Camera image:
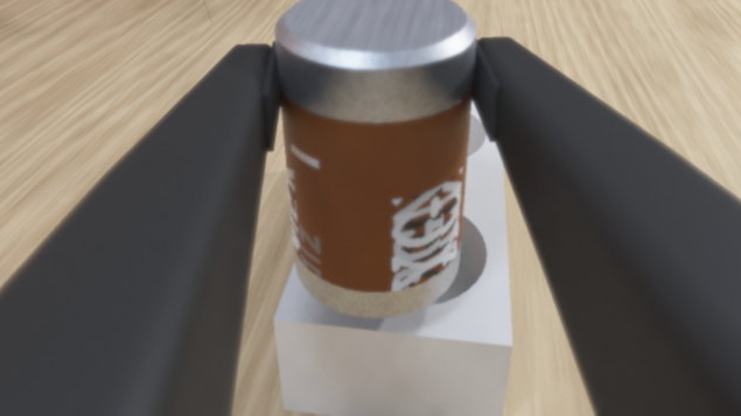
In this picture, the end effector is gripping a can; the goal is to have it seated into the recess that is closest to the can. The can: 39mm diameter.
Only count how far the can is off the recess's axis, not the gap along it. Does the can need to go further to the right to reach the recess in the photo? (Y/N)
Y
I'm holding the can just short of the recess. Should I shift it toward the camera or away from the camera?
I should shift it away from the camera.
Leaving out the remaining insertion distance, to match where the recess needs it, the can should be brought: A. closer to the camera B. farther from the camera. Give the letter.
B
